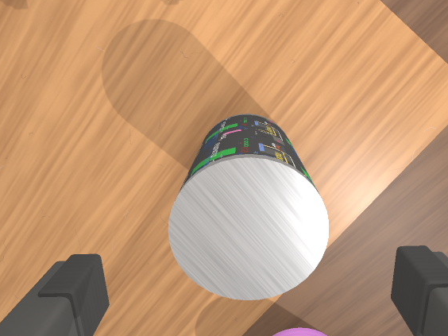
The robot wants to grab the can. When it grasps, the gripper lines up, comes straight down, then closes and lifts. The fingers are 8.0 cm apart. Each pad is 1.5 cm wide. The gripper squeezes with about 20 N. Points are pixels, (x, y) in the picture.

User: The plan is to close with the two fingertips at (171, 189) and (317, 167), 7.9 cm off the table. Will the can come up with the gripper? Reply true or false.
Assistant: true
